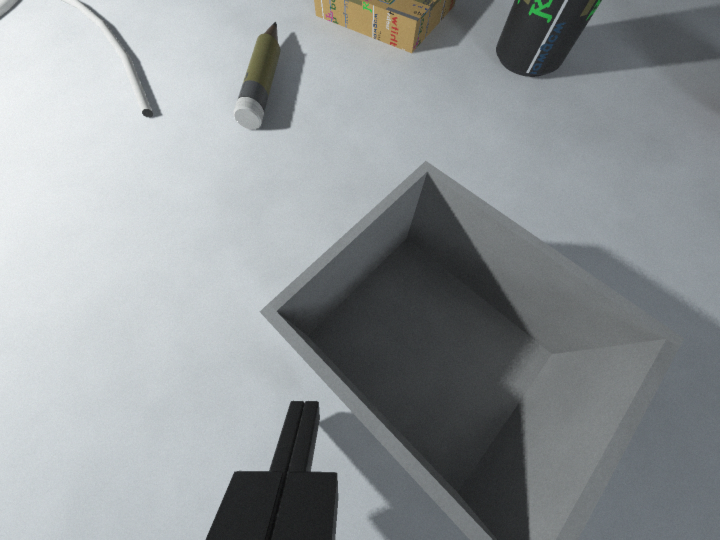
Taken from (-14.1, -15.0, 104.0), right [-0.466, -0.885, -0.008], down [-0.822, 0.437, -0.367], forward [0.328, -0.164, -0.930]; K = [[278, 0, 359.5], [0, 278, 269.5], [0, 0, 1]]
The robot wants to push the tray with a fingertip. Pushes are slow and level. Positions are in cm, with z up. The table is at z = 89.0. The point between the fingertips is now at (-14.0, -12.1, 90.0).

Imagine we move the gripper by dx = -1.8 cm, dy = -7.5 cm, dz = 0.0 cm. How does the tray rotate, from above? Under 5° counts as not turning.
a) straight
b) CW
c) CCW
c
